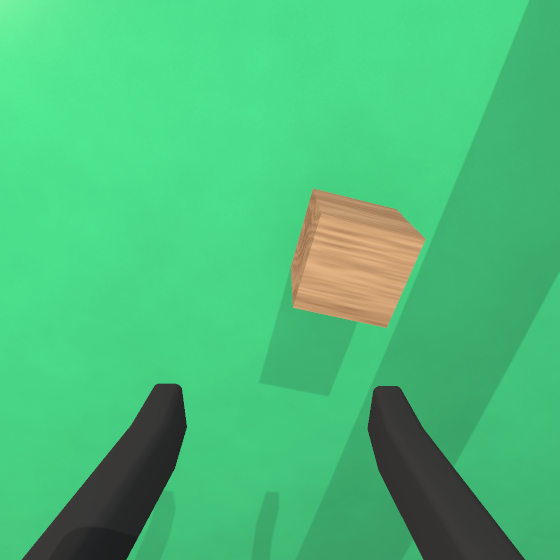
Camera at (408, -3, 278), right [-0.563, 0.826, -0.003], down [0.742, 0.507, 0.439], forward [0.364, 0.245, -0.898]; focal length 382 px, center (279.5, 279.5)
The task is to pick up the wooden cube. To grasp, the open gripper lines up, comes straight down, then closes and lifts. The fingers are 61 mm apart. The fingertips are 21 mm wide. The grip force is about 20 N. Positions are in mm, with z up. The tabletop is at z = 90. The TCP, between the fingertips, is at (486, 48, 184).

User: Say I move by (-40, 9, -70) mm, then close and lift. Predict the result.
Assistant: It's held firmly, and lifts cleanly.

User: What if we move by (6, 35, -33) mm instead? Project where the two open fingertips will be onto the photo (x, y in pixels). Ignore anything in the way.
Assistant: (266, 394) and (406, 395)

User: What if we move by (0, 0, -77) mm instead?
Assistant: (218, 296) and (338, 297)

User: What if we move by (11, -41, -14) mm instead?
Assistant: (74, 347) and (250, 349)

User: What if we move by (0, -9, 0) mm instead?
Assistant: (159, 396) and (348, 398)

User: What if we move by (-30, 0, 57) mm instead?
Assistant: (191, 551) and (559, 555)

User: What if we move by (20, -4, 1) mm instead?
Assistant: (145, 442) and (324, 444)

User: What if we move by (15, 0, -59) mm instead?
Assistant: (198, 336) and (324, 337)
